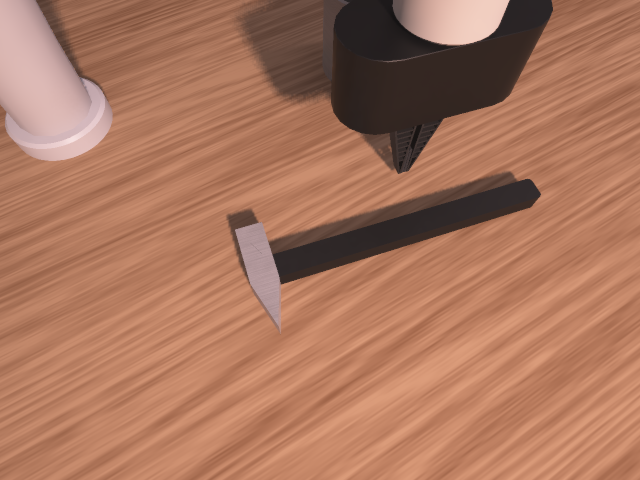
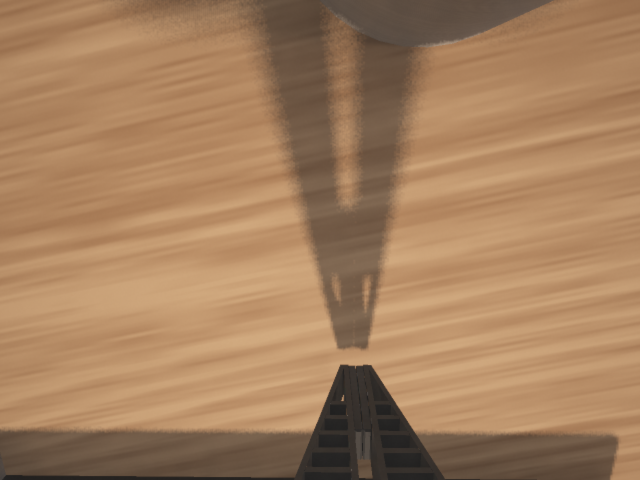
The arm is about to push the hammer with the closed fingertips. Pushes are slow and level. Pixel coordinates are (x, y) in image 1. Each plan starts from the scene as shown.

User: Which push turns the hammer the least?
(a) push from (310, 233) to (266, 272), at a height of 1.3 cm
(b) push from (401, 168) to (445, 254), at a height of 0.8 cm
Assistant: (a)
